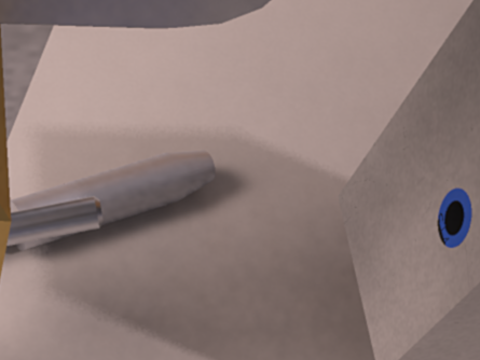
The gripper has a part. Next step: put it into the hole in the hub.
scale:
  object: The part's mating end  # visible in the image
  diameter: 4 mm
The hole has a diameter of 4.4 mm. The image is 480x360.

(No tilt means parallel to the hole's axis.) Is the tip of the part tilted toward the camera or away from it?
toward
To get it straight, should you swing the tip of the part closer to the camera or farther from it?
farther
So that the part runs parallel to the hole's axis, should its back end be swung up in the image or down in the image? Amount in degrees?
12 deg up
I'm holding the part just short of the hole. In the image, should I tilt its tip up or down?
Down
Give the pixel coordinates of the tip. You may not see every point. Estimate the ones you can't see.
(101, 211)
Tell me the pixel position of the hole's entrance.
(454, 218)
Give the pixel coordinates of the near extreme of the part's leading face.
(101, 211)
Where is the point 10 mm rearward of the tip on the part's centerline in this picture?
(21, 226)
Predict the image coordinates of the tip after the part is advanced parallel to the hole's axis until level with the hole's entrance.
(454, 217)
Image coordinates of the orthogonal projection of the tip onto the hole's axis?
(101, 211)
